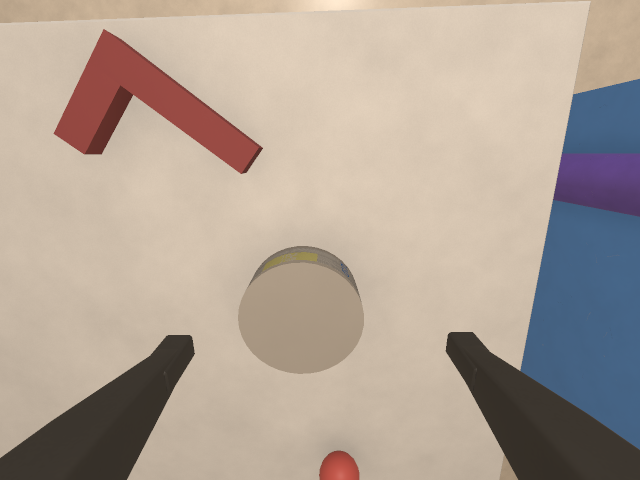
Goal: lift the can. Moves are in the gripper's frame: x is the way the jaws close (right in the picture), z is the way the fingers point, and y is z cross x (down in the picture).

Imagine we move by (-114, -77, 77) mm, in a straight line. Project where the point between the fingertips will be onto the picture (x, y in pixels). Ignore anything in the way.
(104, 133)

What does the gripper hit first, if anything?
Nothing

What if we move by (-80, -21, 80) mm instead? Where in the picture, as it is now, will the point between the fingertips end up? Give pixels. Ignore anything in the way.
(185, 232)

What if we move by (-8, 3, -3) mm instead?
(297, 356)
